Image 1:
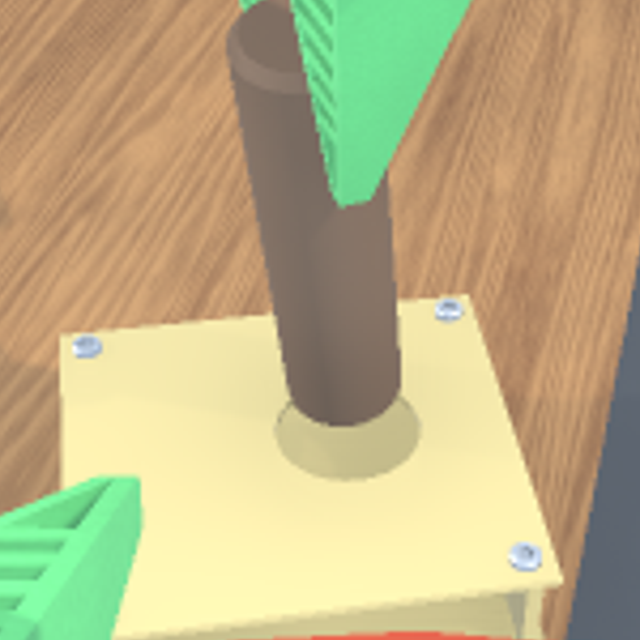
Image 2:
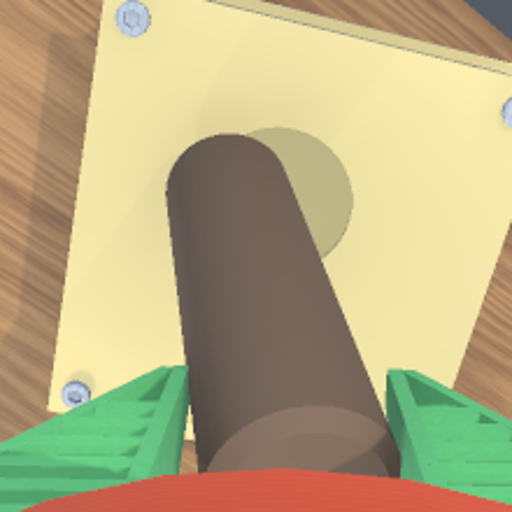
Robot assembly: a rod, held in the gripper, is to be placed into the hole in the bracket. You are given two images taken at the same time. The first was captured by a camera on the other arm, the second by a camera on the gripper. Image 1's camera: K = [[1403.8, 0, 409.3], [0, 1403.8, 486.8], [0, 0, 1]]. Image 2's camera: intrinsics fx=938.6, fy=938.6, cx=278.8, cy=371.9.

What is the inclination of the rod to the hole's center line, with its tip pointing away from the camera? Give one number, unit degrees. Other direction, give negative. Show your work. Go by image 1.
Tip at (345, 385)
50 mm back along its center line: (323, 208)
If it were straight, that would be at (340, 169)
The difference has a component of 33.1 px closer to the camera
At about 3.39 px/mm, that's 33.1 / 3.39 = 9.8 mm
Its rear end leans asin(9.8 / 50) = 11° that way, so its tip points farther from the camera
=> 11
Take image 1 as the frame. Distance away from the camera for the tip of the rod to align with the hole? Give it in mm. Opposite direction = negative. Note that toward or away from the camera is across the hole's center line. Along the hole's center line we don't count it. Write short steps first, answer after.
Image 1: tip at (345, 385), hole at (347, 429)
Image 2: tip at (226, 189), hole at (277, 202)
Let g be the gap along the axis, d the offset away from image 1's camera, and s the offset to the right in image 1
s ≈ -0.4 mm
In image 1 it looks 8.5 mm out along the axis: 0.72 g + 0.69 d = 8.5
In image 2 it looks -9.6 mm across the axis (right is positive): -0.96 d + 0.3 s = -9.6
Solving: g = 2.3 mm, d = 9.9 mm
=> -9.9
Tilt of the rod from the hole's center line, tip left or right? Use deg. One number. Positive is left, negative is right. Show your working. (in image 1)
Tip at (345, 385)
50 mm back along its center line: (323, 208)
If it were straight, that would be at (340, 169)
The difference has a component of 18.1 px left
At about 5.9 px/mm, that's 18.1 / 5.9 = 3.1 mm
Its rear end leans asin(3.1 / 50) = 4° that way, so its tip points right
=> -4
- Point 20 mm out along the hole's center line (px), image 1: (346, 350)
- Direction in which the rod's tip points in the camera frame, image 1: [0.03, 0.53, 0.84]
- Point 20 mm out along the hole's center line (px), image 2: (275, 236)
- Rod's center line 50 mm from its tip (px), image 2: (262, 327)
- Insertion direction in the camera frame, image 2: [0.02, -0.44, 0.90]
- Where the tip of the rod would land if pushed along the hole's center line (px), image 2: (227, 186)
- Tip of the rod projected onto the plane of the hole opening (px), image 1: (345, 394)
